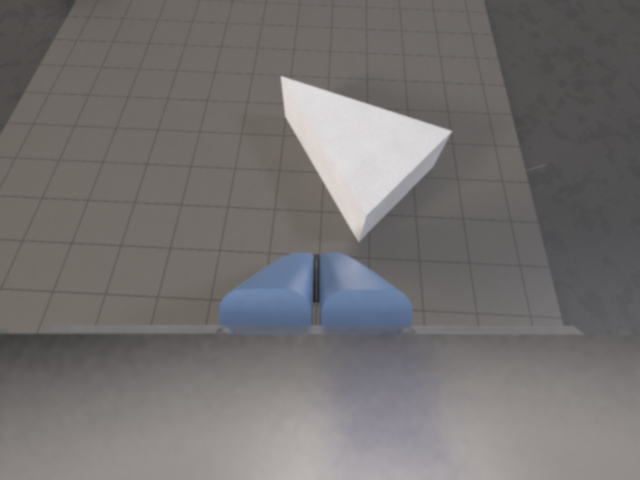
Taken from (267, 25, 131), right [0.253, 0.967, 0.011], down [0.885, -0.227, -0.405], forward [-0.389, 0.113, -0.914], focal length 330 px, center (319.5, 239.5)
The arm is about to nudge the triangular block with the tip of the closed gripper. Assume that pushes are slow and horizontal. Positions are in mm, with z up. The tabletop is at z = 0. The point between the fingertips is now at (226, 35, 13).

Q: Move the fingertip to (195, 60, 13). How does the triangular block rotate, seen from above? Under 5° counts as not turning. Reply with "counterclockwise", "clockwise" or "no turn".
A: counterclockwise
